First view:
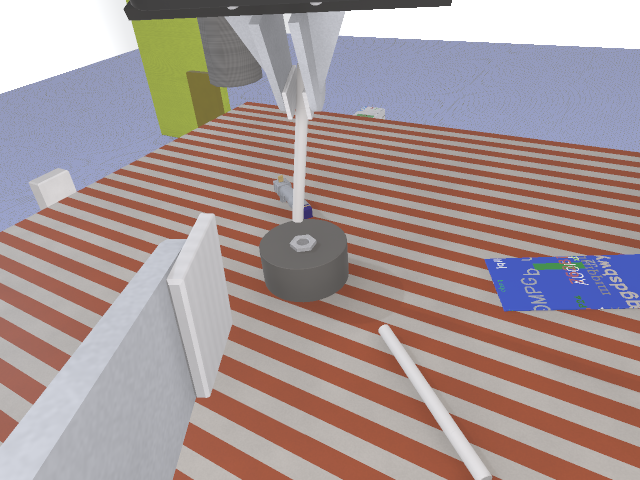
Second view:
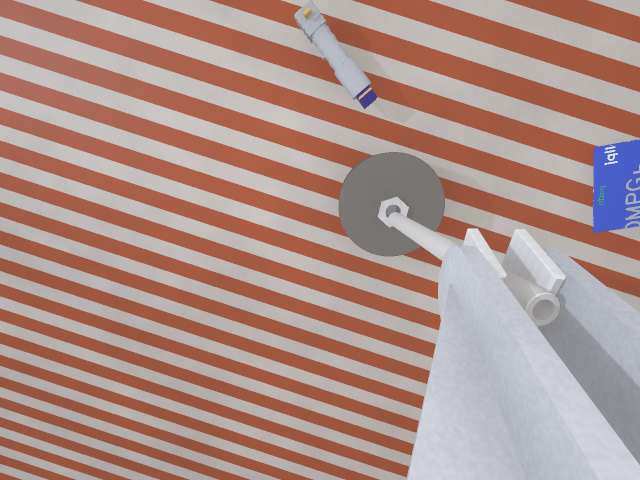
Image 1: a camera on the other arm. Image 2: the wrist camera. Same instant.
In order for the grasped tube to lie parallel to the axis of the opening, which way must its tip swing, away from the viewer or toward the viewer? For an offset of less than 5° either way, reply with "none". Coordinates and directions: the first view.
none

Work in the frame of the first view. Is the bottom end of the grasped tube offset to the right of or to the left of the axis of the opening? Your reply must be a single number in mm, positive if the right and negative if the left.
-1.5

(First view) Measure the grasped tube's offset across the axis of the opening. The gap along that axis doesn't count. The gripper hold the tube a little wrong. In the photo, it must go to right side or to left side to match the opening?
Right side

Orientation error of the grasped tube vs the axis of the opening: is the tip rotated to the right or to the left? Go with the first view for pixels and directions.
Left

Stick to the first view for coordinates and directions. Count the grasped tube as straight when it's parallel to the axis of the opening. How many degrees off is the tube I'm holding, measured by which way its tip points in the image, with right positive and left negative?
-8°

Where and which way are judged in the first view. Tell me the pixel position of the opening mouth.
[302, 241]

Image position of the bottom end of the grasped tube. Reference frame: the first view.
[297, 219]

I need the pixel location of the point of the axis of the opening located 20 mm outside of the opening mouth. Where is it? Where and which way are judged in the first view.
[299, 212]

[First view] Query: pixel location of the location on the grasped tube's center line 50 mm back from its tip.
[300, 137]

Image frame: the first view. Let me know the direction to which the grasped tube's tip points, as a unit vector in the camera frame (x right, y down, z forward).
[-0.05, 0.82, 0.57]

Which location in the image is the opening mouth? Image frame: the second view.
[393, 212]

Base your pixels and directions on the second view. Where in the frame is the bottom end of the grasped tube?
[395, 219]

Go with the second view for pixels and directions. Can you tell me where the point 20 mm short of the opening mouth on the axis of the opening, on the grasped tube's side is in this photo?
[400, 219]

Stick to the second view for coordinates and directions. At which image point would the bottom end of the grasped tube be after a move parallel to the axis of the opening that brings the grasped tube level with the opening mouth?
[390, 213]

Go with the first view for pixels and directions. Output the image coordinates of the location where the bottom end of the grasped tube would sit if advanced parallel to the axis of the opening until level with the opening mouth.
[300, 241]

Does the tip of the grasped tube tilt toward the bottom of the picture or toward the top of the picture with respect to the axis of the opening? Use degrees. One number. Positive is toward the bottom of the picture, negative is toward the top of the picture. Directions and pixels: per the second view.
0
